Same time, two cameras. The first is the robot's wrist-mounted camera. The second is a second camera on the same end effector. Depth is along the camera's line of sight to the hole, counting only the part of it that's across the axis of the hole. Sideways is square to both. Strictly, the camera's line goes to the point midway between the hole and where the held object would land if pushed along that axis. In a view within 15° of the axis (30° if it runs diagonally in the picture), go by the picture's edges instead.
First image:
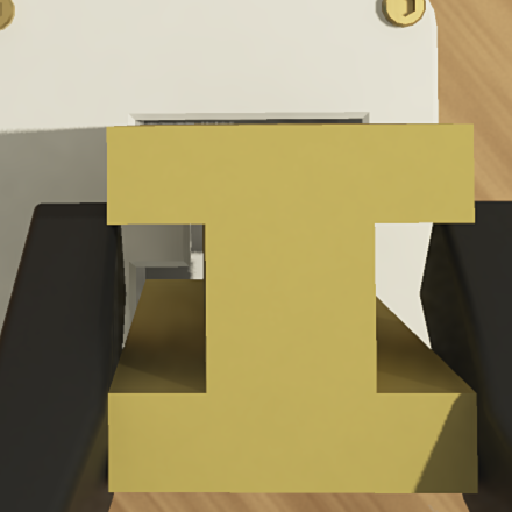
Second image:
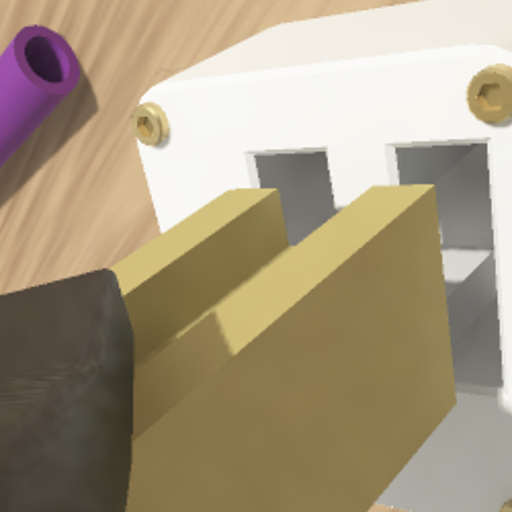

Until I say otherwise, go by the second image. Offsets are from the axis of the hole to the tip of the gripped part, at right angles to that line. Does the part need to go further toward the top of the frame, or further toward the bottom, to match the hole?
Further toward the bottom
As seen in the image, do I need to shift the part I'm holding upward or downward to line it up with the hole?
downward
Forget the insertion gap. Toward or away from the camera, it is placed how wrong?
Too far away from the camera
